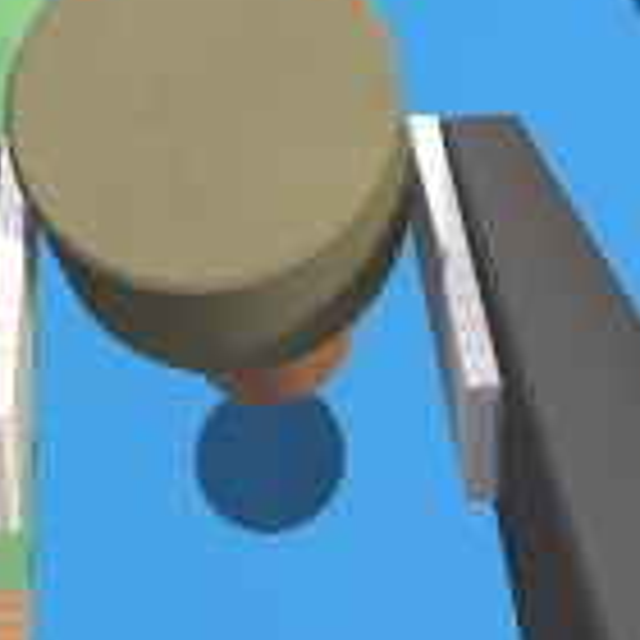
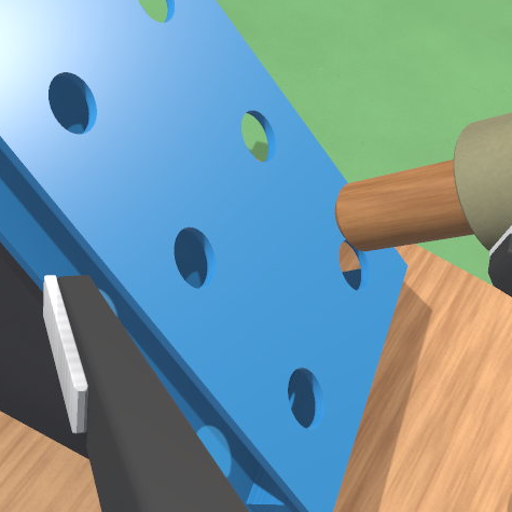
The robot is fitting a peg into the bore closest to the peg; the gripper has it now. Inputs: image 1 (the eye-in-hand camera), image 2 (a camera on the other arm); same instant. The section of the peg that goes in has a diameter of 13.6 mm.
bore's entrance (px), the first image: (269, 454)
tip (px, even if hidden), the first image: (271, 324)
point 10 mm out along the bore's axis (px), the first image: (267, 426)
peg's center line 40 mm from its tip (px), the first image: (211, 130)
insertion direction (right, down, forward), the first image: [-0.02, 0.52, 0.85]
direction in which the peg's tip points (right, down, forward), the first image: [0.06, 0.53, 0.85]
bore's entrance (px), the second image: (195, 257)
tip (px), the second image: (351, 218)
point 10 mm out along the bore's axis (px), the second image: (230, 249)
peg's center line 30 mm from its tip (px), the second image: (502, 189)
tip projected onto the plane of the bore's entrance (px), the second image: (196, 254)
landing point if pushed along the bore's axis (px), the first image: (278, 453)
